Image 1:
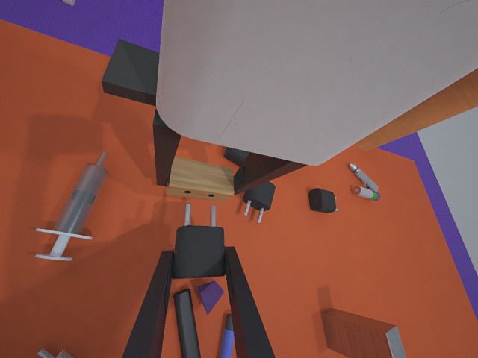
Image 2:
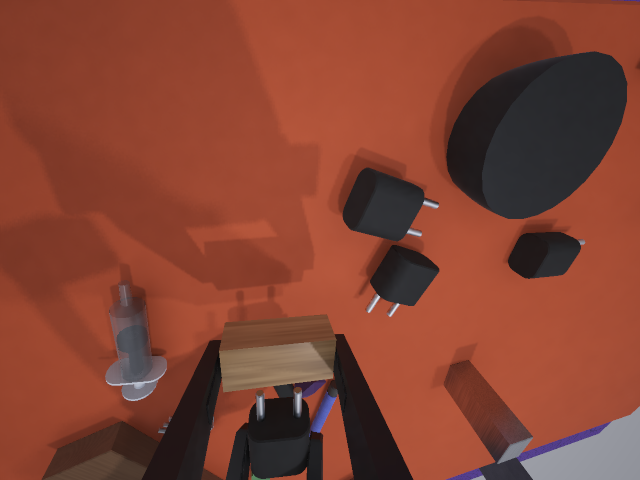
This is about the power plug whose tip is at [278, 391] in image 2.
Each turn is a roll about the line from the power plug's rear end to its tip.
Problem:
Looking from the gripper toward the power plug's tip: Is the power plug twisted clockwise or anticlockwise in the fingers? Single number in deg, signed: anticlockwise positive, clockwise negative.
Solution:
-14
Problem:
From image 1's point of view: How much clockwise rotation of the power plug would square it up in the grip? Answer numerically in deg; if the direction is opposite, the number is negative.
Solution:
-14
